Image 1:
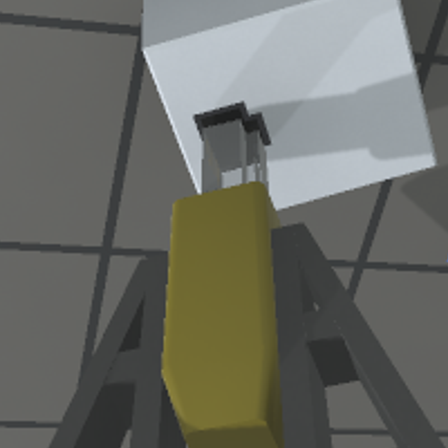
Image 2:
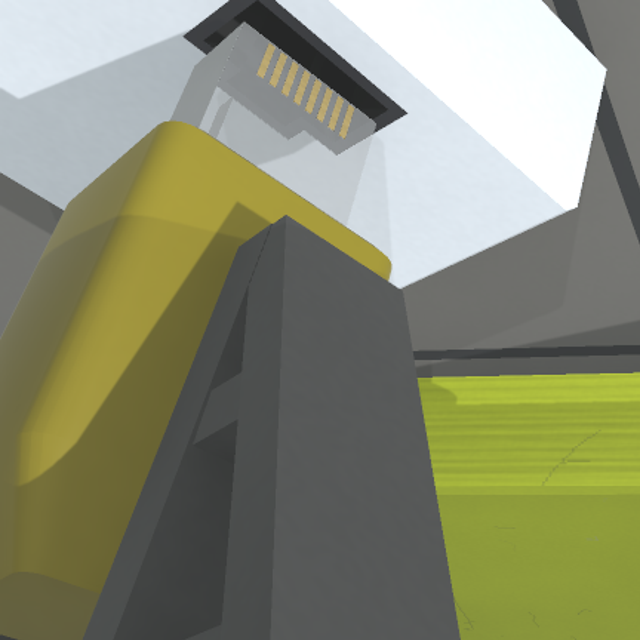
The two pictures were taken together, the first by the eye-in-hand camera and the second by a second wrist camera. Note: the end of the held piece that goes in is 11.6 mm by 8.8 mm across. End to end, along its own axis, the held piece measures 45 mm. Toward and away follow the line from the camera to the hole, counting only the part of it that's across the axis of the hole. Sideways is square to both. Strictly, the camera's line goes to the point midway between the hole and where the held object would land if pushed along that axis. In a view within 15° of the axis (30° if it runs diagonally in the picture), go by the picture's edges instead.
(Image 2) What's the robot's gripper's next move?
Swing the held piece's rear end 4.3° further from the camera, pivoting on its tip. Roll it 2.1° clockwise, as seen from its rear end. Then push it straight in.
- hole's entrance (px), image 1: (229, 138)
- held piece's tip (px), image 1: (231, 147)
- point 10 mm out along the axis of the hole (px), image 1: (234, 186)
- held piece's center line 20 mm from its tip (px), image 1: (233, 257)
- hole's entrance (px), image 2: (298, 75)
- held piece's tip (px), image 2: (288, 93)
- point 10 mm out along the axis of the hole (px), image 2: (259, 167)
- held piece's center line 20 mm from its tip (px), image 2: (216, 288)
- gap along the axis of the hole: 2.0 mm
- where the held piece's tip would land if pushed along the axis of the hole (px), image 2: (296, 76)
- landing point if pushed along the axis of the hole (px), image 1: (230, 138)
